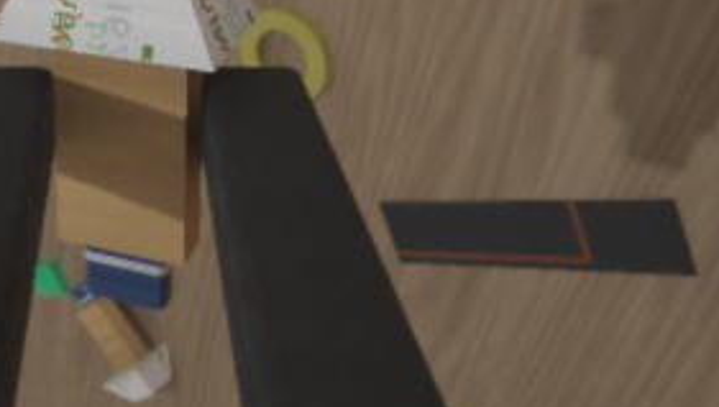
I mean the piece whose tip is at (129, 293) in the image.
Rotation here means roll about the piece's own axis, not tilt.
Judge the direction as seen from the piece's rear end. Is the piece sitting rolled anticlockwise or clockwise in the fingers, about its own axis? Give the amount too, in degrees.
22° clockwise

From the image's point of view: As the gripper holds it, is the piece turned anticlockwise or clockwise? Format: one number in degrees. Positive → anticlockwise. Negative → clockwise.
-22

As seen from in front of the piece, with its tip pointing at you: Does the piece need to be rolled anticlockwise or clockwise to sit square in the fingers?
Clockwise
